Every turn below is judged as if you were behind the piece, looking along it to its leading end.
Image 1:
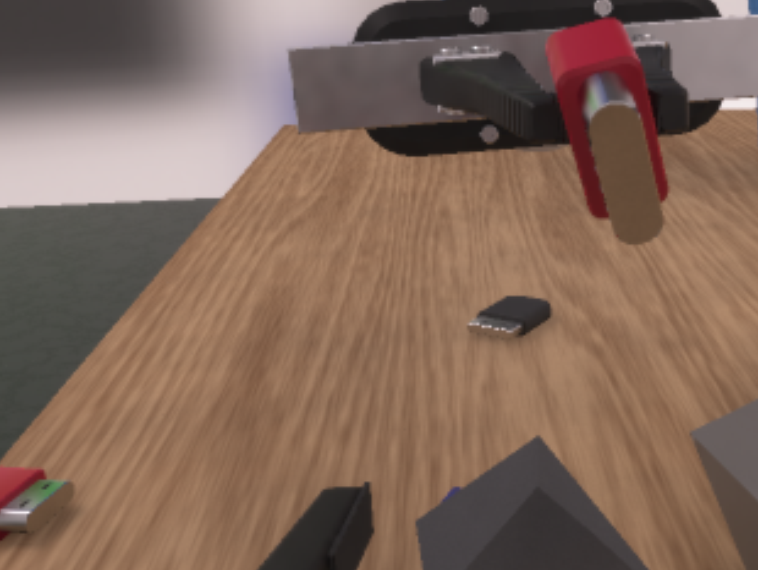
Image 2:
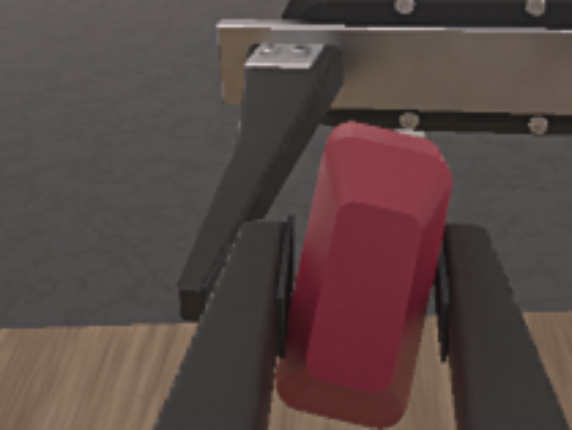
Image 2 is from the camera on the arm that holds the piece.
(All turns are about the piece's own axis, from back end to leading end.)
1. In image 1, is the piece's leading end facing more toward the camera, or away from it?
toward
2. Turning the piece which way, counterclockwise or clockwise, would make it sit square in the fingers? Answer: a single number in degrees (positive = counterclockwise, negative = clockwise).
+11.8
